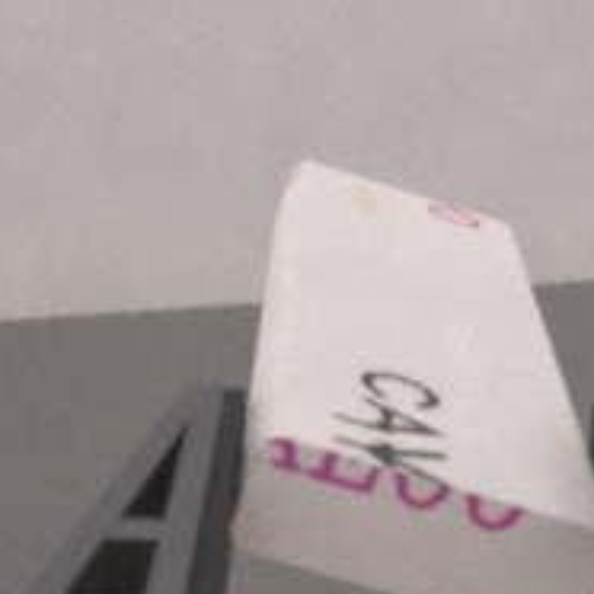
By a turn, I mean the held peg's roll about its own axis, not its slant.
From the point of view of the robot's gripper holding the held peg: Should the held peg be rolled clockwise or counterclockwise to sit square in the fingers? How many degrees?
16° counterclockwise
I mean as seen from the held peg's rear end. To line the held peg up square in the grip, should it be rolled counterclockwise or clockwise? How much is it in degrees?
16° counterclockwise
